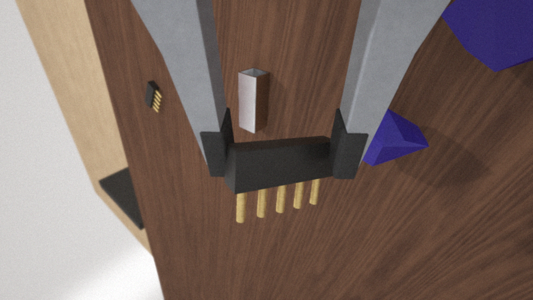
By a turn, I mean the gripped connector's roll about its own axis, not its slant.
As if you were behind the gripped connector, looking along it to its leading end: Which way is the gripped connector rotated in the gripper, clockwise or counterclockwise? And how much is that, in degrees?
Counterclockwise, 31°
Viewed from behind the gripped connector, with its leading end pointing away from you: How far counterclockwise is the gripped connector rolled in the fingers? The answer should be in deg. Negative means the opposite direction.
31
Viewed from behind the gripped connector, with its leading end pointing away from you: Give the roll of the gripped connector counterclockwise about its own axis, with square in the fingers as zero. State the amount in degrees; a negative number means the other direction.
31
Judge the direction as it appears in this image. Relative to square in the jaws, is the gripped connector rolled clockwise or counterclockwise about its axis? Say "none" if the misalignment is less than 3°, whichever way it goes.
Counterclockwise
